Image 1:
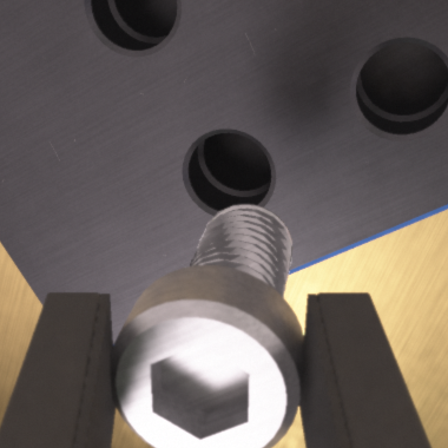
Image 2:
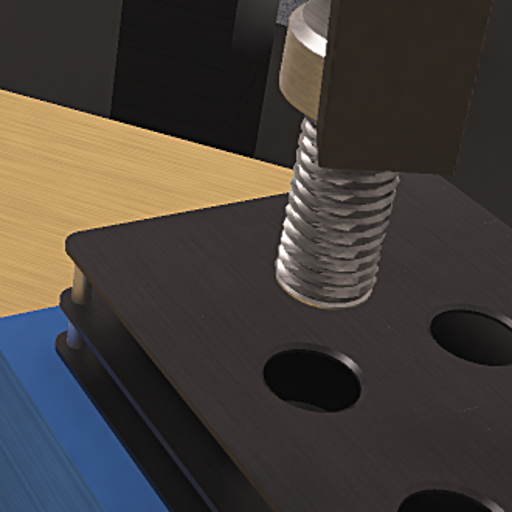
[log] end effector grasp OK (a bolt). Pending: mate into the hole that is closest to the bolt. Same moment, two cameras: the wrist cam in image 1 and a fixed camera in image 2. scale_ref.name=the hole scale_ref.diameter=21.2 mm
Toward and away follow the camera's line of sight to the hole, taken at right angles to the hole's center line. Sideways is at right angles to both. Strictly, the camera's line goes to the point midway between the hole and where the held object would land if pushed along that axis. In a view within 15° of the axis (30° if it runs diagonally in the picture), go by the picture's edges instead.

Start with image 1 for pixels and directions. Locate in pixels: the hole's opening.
[228, 175]

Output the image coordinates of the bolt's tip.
[248, 244]

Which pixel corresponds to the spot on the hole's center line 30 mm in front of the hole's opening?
[200, 221]

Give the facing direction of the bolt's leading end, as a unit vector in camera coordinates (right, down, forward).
[0.19, -0.43, 0.88]

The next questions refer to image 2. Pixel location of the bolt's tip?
[323, 281]

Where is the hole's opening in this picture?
[312, 376]

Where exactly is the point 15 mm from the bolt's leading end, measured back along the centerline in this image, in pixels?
[336, 218]

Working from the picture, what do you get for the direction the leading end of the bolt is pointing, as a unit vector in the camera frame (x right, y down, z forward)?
[-0.08, 0.89, 0.46]

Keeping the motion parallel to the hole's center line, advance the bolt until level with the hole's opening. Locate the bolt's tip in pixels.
[298, 406]

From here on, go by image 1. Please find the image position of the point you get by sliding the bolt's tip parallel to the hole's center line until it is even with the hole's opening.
[271, 193]

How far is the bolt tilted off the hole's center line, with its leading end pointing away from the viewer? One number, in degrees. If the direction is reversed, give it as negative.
1

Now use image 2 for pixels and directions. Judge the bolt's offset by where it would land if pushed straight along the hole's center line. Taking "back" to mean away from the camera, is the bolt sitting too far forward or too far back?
too far forward

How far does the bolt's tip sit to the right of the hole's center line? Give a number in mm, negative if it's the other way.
-1.7

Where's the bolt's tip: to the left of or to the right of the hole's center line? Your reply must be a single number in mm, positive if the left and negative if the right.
1.7
